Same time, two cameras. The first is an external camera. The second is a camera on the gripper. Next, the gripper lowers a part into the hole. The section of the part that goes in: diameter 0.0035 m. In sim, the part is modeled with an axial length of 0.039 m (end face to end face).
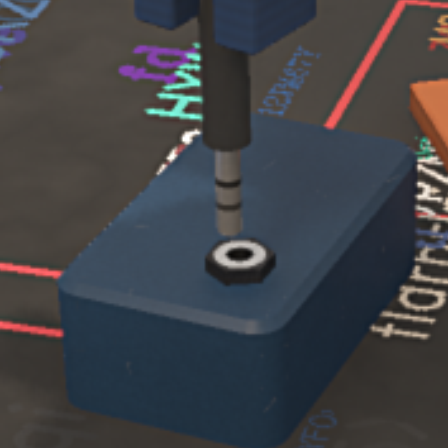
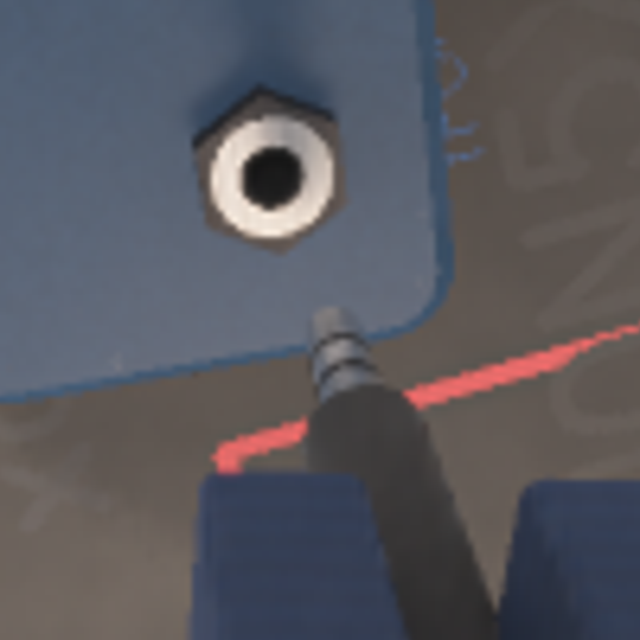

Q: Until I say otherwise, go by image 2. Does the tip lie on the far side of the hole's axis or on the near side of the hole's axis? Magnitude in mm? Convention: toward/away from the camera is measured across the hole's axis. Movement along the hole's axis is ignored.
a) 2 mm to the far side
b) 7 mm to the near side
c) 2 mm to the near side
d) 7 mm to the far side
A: d

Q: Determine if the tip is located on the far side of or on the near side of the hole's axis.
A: Far side
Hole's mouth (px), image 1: (239, 254)
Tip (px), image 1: (229, 232)
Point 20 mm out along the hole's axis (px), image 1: (236, 126)
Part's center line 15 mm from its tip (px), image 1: (226, 133)
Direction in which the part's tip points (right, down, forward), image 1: [0.01, 0.80, 0.60]
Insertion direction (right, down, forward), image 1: [0.01, 0.80, 0.60]
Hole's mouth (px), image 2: (272, 178)
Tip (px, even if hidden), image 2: (332, 331)
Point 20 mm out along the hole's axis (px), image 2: (307, 308)
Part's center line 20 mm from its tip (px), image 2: (381, 499)
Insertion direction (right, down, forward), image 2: [-0.01, -0.53, 0.85]
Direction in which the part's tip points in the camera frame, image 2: [-0.01, -0.53, 0.85]
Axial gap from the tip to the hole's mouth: 8 mm
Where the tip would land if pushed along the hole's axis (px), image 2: (317, 280)
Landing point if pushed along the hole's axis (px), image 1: (231, 281)

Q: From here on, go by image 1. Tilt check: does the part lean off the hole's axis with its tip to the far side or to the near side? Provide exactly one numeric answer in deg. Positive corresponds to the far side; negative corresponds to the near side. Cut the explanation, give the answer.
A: 0
